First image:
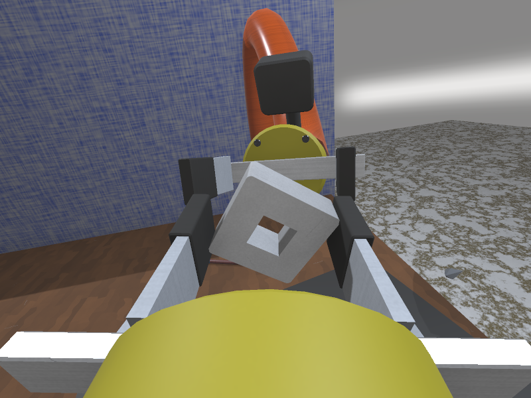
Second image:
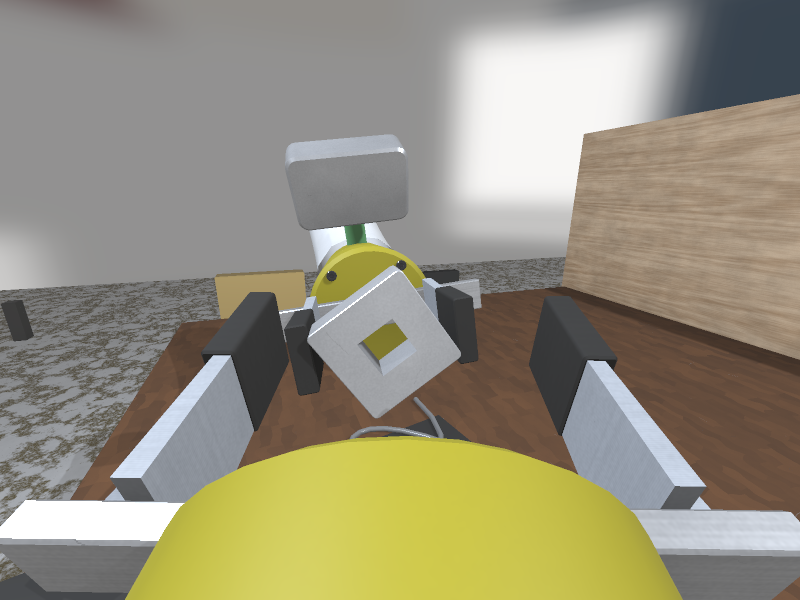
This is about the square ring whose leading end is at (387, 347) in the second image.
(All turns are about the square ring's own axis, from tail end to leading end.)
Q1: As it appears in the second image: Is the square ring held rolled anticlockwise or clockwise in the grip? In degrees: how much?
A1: anticlockwise, 28 degrees
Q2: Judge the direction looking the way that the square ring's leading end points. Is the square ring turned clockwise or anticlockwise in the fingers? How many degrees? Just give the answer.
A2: clockwise, 28 degrees
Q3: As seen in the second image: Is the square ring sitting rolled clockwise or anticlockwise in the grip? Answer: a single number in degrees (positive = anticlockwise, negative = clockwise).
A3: 28
